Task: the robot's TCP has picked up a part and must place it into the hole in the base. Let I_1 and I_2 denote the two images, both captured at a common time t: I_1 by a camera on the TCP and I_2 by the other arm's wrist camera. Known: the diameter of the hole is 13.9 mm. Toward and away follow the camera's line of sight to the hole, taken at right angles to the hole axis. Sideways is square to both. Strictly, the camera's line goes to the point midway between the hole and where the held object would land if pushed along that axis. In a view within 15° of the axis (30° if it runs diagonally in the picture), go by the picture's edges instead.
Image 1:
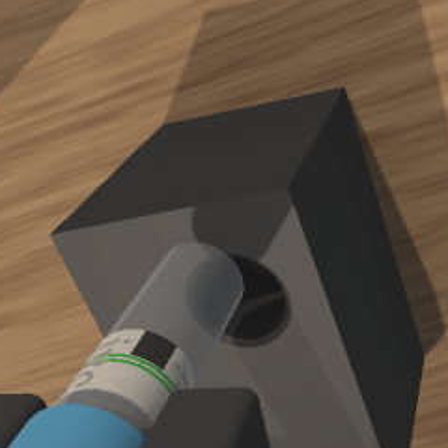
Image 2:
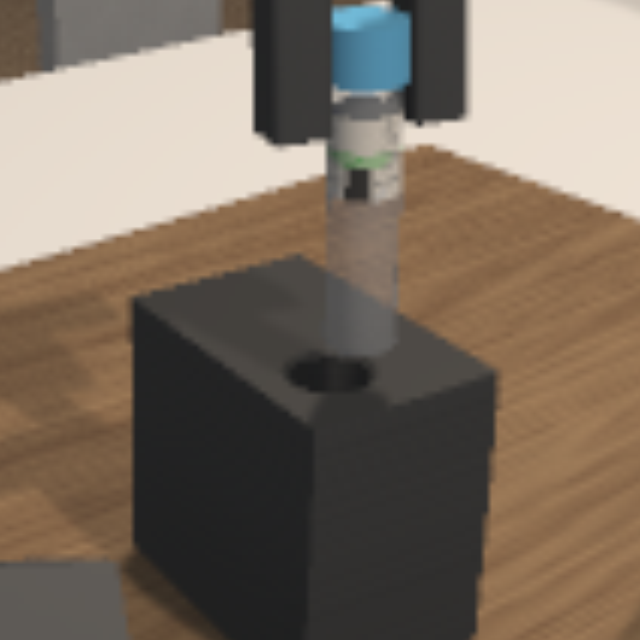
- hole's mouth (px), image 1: x=239, y=302
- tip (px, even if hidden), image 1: x=204, y=277
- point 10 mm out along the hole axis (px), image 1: x=221, y=334
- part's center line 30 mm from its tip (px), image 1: x=131, y=393
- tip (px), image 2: x=359, y=343
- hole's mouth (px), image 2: x=330, y=370
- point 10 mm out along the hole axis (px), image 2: x=331, y=314
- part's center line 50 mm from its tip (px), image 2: x=364, y=28
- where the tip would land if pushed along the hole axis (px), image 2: x=357, y=390
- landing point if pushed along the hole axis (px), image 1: x=219, y=252

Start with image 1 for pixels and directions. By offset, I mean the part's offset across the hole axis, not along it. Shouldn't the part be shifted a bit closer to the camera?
No

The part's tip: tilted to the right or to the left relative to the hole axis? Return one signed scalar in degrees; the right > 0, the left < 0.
0.0

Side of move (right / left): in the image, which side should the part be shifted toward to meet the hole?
Right

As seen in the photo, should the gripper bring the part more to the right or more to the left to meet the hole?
It should bring it more to the right.

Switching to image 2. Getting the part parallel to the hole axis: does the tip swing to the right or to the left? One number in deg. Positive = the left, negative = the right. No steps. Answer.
0.0
